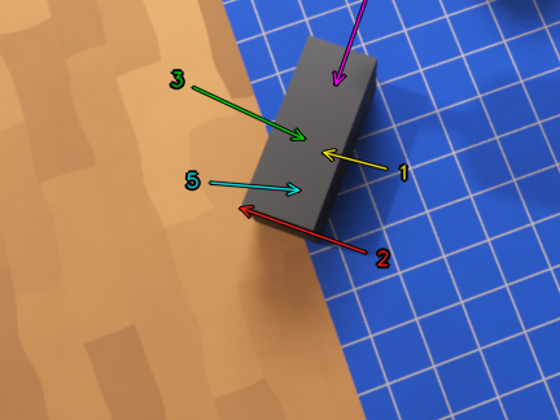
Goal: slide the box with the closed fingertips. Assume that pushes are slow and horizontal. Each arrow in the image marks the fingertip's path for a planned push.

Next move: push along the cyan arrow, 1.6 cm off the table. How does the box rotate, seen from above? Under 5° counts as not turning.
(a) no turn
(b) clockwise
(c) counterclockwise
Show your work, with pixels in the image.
The push goes from (210, 182) to (298, 190).
In the image, it goes mostly right.
The center of mass is at (314, 143). Projected to the push's height, it's at (315, 147).
The push's line passes below the center of mass.
Pushing right, below the center of mass, turns it counterclockwise.
Answer: c
